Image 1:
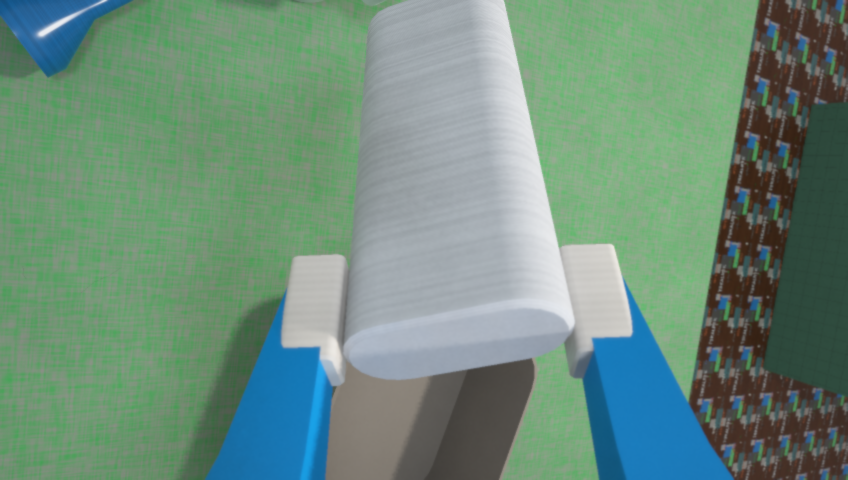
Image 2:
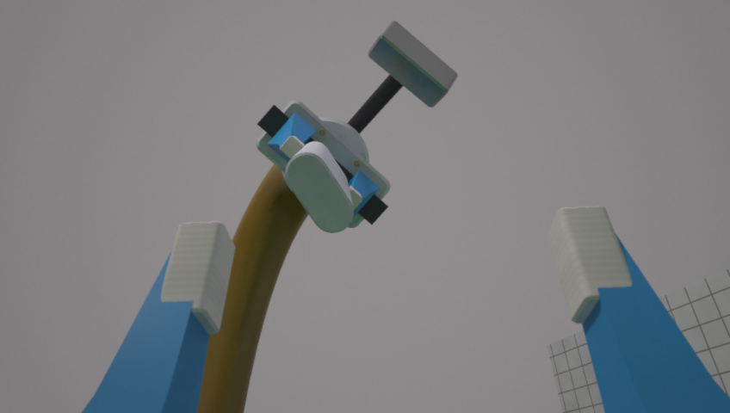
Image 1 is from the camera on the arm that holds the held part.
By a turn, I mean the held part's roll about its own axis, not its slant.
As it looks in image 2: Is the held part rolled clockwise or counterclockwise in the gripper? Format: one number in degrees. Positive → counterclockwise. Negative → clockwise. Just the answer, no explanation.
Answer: -15.0
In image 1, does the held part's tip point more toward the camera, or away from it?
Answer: away
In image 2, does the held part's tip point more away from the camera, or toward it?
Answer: toward
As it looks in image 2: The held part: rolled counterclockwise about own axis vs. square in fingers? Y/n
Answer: no
